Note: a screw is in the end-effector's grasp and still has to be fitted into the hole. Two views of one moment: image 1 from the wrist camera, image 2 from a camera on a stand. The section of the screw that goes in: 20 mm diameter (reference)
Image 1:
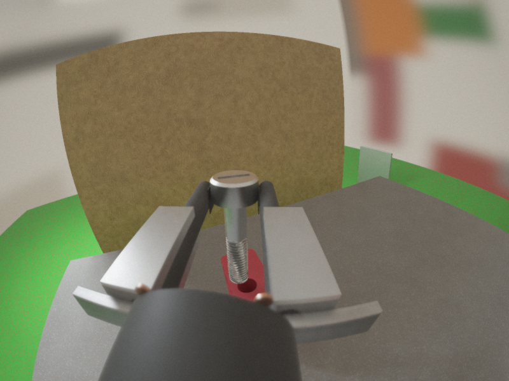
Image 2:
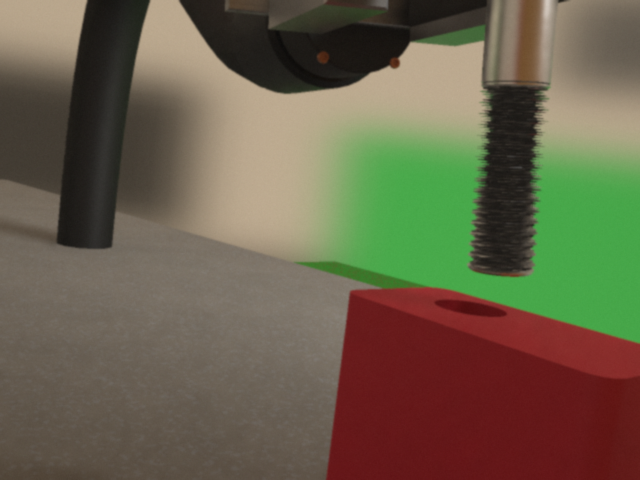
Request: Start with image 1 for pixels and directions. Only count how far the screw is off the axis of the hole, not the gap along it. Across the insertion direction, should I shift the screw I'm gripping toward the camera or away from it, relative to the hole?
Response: I should shift it toward the camera.

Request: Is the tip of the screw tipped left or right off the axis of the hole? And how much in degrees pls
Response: 4.8° left

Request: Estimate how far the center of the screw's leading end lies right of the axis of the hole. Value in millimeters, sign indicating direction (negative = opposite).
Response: -7

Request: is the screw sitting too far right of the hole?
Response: no
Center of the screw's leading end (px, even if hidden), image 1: [238, 277]
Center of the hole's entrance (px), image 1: [247, 285]
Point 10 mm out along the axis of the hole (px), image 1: [246, 279]
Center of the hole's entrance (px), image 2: [470, 307]
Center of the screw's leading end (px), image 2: [500, 270]
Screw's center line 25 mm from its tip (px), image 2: [507, 187]
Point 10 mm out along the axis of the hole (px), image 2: [475, 275]
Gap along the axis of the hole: 12 mm
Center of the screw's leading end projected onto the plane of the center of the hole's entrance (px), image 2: [494, 309]
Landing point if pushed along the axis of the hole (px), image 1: [240, 284]
